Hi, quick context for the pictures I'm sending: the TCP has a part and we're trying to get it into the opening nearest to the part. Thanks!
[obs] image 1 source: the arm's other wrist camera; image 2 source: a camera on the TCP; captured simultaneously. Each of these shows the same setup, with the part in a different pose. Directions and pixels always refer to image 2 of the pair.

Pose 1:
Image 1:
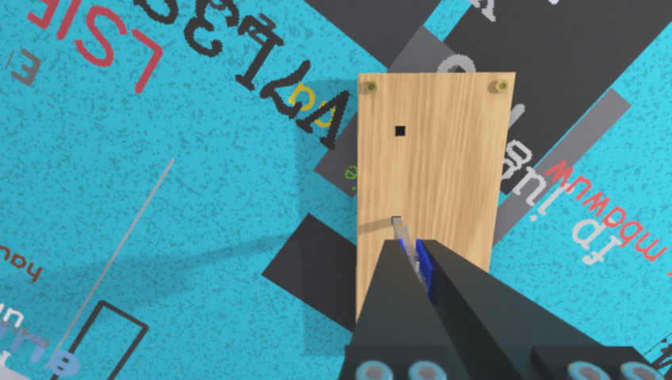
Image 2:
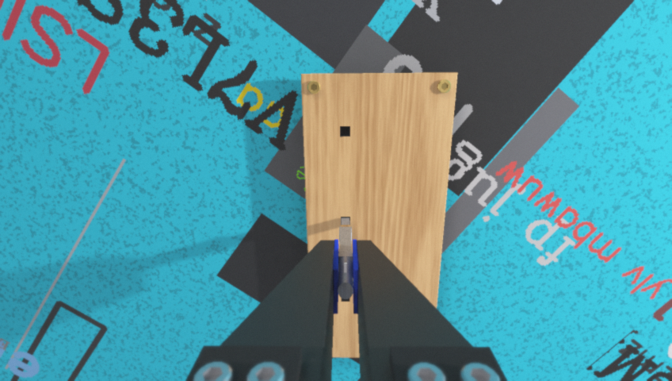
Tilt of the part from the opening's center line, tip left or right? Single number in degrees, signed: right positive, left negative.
0

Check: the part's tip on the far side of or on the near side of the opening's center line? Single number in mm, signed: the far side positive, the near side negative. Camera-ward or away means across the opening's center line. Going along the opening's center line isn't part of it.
0

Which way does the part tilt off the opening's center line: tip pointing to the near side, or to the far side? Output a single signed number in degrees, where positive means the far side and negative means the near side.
0
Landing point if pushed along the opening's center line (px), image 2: (345, 221)
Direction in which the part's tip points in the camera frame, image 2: [0.01, -0.32, 0.95]
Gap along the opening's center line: 1 mm

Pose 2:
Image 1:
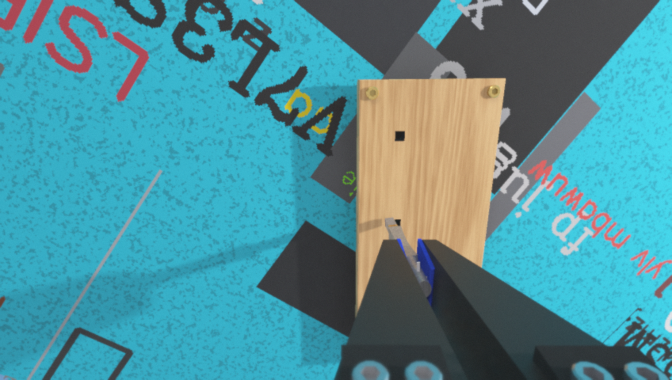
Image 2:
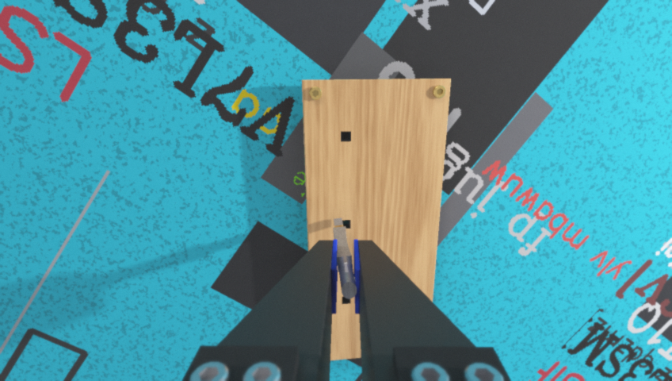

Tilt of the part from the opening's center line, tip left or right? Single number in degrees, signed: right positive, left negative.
3

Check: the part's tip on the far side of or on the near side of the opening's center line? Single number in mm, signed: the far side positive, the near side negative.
-3

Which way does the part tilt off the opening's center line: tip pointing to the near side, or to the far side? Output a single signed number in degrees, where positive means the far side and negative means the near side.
1
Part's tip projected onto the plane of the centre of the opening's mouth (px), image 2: (337, 220)
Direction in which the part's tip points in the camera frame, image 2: [-0.06, -0.31, 0.95]
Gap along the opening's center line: 2 mm
